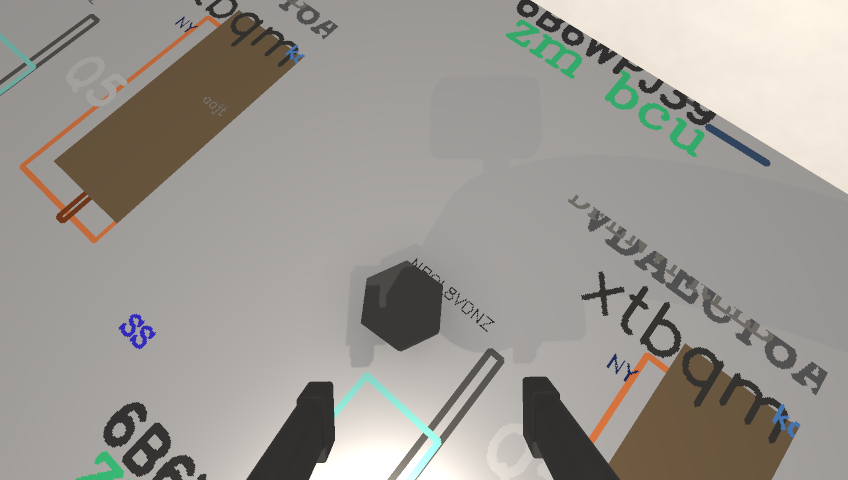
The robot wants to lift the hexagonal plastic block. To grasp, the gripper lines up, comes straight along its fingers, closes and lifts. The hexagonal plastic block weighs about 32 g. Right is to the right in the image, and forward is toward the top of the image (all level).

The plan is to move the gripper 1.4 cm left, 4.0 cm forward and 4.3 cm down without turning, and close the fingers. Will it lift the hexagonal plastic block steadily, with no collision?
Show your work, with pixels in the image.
Open fingertips: (331, 320) and (471, 317)
Their height above the table: 0.9 cm
Way in: clear.
The fingers overlap it by 2.3 cm from their tips.
Width at the pads: 3.9 cm
Once gripped, the pads press on it head-on.
Weight: about 32 g
Center of mass: (404, 307)
The pads can hold that.
Answer: Yes

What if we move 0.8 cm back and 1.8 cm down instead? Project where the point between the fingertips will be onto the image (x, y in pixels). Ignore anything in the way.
(428, 423)

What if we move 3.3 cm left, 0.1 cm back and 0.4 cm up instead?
(342, 412)

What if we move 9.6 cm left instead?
(188, 409)
